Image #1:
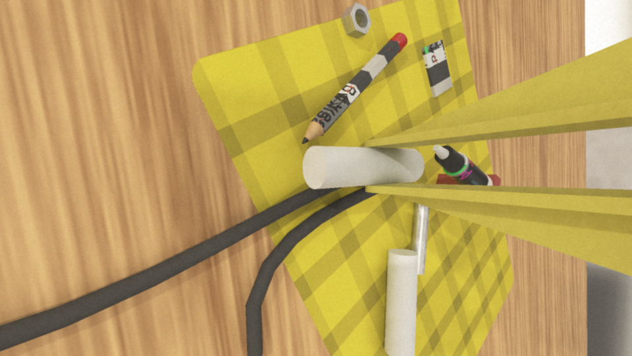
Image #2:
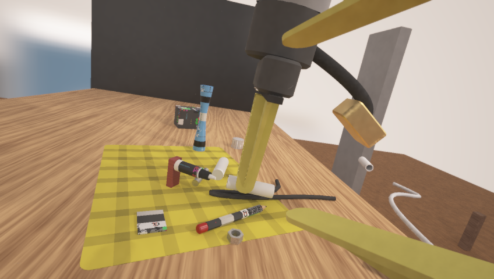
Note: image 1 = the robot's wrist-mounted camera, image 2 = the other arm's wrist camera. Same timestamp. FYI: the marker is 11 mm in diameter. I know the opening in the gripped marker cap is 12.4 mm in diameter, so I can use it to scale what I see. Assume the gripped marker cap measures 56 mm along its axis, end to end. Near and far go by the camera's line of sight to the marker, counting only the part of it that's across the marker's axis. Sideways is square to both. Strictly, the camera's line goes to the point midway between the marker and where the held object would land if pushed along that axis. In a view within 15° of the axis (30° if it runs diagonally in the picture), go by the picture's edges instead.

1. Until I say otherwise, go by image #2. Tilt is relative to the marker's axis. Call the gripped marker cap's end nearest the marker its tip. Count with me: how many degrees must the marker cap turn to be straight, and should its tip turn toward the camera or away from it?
23 degrees, away from the camera.

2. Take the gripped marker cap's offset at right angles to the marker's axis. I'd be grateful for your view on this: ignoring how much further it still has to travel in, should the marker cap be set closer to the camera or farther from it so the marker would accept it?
closer

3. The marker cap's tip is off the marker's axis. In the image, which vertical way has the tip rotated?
Down

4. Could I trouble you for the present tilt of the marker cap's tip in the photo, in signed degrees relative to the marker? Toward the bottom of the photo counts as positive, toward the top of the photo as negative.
+7°
